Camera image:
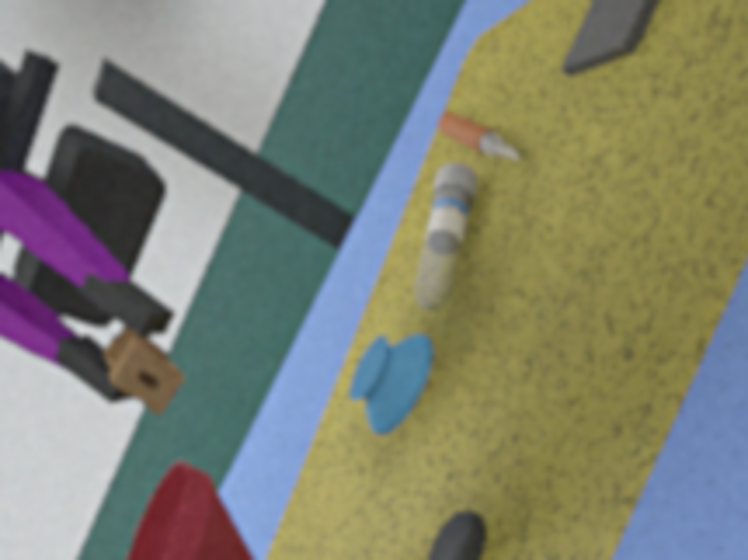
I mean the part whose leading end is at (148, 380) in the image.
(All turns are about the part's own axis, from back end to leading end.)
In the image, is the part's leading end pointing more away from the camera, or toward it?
Toward
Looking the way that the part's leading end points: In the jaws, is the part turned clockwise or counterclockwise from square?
Counterclockwise
